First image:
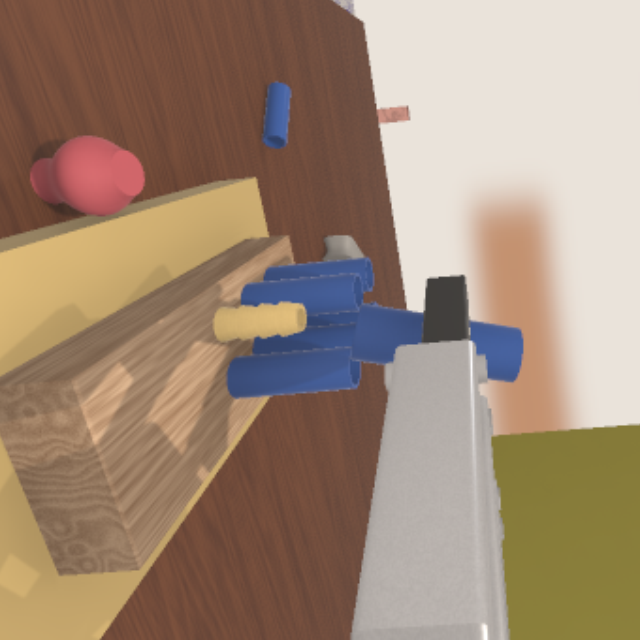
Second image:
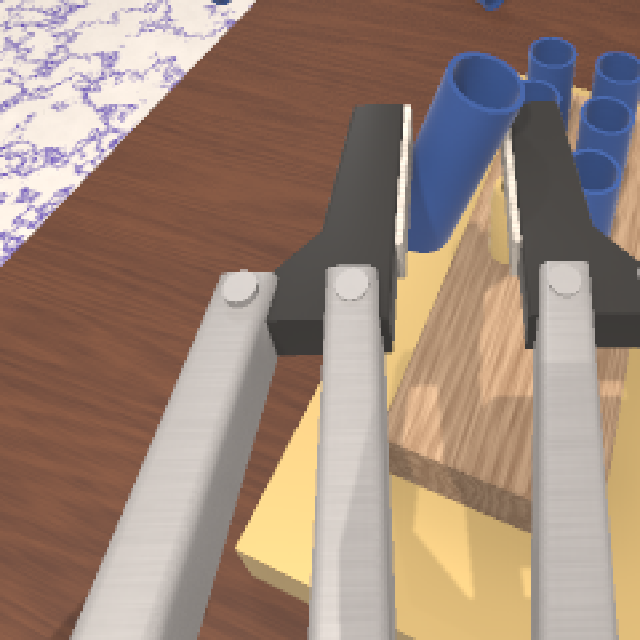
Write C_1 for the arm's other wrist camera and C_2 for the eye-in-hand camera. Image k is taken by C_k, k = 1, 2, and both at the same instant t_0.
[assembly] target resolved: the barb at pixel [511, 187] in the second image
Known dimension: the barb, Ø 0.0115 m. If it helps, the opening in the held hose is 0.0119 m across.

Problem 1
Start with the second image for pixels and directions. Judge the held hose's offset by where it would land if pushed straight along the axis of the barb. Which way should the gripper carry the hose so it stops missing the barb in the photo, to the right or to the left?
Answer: It should carry it to the right.

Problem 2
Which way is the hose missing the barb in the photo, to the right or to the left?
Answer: It's missing it to the left.

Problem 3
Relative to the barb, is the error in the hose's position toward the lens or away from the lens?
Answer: Toward the lens

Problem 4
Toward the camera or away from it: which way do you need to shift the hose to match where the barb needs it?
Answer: Away

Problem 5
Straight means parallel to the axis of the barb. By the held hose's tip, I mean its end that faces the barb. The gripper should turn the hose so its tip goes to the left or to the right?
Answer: So the tip goes to the right.
